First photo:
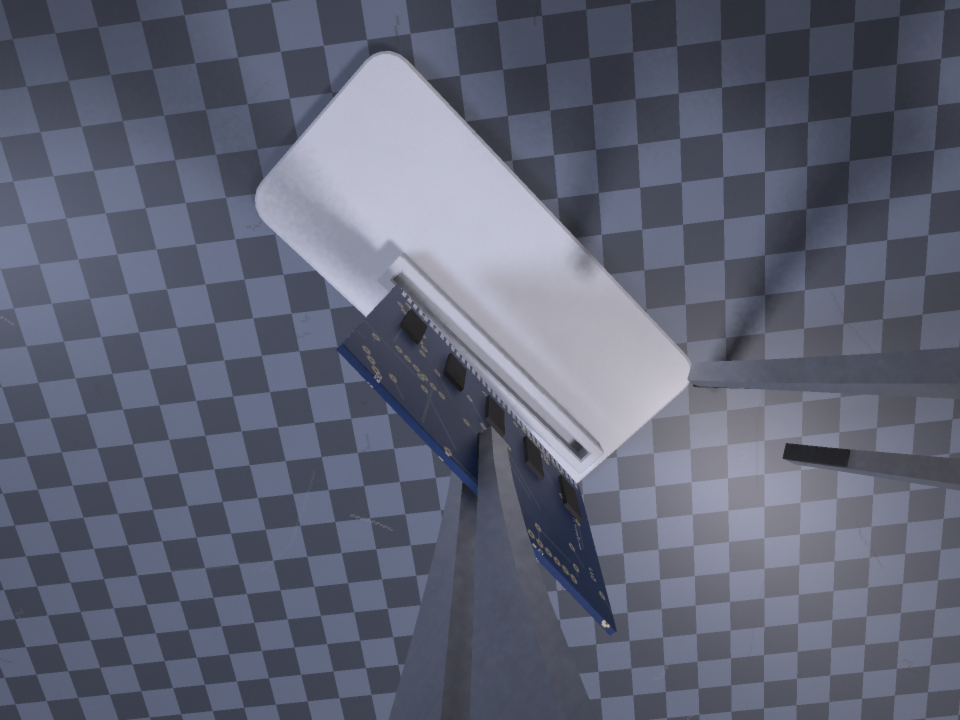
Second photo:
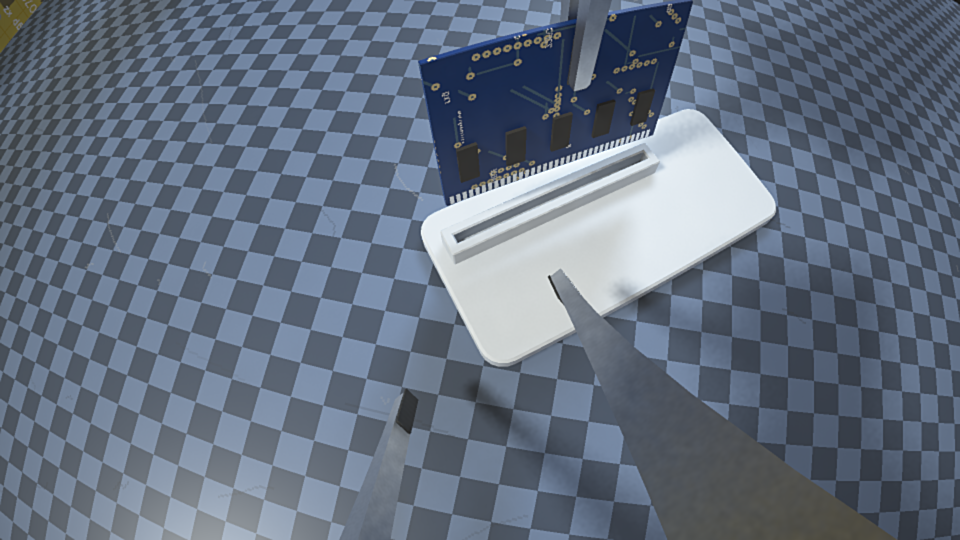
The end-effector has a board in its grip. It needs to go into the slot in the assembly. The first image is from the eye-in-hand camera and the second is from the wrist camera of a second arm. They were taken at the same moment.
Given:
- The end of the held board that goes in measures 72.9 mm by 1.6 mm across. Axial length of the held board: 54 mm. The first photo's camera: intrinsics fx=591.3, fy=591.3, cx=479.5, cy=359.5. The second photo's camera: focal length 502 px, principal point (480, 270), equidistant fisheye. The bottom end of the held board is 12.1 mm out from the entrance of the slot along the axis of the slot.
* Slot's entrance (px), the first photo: (494, 370)
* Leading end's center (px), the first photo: (490, 391)
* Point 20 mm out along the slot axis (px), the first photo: (496, 392)
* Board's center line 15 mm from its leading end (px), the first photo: (489, 414)
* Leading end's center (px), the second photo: (556, 165)
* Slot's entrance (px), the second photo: (558, 192)
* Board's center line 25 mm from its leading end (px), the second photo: (562, 108)
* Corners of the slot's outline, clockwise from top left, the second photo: (453, 234), (643, 151), (648, 157), (457, 242)
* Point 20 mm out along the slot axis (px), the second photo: (565, 155)
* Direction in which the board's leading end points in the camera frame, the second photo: [0.05, 0.45, 0.89]
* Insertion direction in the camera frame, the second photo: [0.02, 0.42, 0.91]
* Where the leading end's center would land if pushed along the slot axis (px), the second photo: (552, 187)
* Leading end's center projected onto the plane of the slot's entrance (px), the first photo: (489, 378)
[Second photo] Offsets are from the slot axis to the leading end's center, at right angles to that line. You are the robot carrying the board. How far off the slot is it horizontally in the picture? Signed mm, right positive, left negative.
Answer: -2 mm
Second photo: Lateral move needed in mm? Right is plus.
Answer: 2 mm
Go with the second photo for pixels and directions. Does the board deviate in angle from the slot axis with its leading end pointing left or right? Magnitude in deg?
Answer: 2° right
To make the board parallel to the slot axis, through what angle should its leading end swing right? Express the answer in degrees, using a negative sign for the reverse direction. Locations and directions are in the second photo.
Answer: -2
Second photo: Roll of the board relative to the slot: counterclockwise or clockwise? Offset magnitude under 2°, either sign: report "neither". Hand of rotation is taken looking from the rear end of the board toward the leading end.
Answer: Clockwise
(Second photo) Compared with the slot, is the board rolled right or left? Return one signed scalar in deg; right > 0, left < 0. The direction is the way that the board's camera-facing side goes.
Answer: -5
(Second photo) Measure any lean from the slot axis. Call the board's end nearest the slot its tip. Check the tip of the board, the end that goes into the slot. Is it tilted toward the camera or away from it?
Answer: Toward the camera
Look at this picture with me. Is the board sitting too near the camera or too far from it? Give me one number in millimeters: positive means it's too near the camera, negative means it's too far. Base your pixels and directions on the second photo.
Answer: -2 mm
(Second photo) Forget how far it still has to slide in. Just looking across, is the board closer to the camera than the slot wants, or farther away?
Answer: farther away
